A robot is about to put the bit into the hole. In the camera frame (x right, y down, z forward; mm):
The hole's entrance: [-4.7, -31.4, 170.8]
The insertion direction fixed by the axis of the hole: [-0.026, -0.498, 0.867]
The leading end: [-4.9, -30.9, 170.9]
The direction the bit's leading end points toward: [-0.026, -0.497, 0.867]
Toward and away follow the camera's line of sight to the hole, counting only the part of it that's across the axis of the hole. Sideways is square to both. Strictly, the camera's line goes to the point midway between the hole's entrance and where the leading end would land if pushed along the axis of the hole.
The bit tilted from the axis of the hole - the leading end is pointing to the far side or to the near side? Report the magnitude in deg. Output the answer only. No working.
0°
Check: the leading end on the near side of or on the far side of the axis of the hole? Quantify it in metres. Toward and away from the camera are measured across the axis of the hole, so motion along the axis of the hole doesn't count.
0.000 m
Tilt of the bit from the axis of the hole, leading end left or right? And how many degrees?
0°
